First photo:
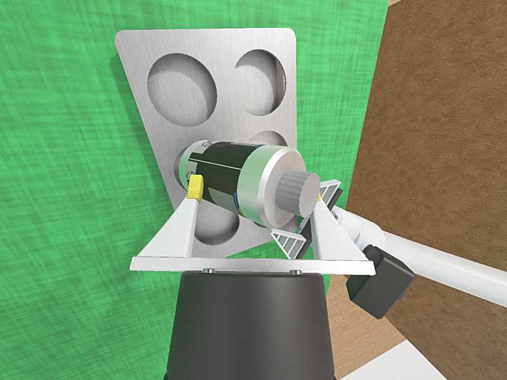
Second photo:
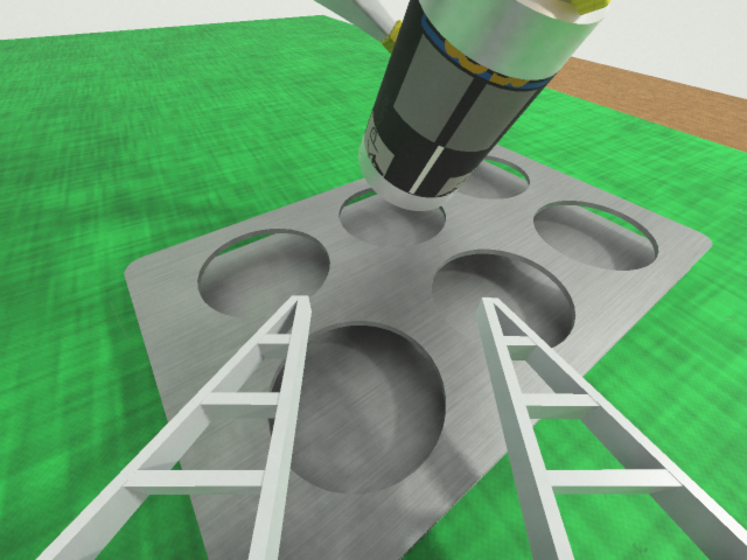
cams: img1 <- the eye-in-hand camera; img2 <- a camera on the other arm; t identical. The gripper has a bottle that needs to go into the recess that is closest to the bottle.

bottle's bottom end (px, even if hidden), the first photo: [204, 169]
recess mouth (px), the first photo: [203, 170]
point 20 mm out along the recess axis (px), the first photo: [206, 177]
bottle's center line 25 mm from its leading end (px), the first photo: [225, 174]
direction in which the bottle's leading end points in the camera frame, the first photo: [-0.74, -0.22, 0.64]
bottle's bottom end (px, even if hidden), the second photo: [407, 169]
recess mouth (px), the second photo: [392, 213]
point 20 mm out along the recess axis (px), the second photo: [394, 170]
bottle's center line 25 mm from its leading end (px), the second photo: [434, 121]
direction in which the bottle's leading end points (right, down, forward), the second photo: [-0.28, 0.35, 0.89]
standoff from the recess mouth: 18.7 mm
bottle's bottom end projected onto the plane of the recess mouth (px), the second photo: [404, 208]
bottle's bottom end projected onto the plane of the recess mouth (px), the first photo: [201, 162]

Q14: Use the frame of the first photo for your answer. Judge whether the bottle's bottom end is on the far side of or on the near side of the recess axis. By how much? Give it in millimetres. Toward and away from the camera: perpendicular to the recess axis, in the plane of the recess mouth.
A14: 6.5 mm to the near side

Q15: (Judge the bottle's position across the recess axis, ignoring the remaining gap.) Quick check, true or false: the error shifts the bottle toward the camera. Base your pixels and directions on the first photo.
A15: True

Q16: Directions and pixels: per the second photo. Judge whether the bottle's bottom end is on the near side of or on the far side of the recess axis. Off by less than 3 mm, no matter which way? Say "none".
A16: far side
